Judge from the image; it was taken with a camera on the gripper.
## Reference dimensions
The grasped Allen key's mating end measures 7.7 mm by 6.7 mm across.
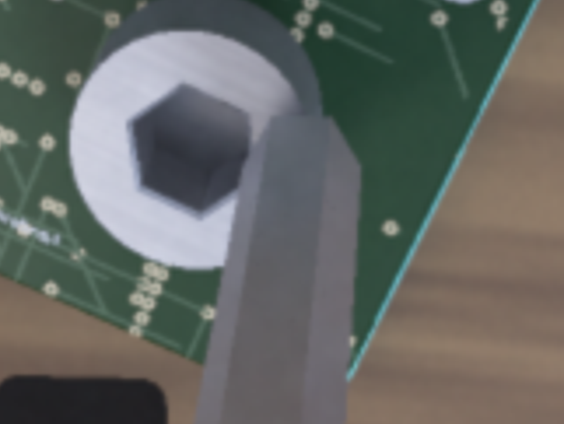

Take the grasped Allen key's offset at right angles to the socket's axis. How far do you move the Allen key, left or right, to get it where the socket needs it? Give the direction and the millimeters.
7 mm left
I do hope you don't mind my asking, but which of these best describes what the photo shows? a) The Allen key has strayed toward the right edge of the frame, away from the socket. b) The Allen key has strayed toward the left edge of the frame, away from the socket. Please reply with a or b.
a
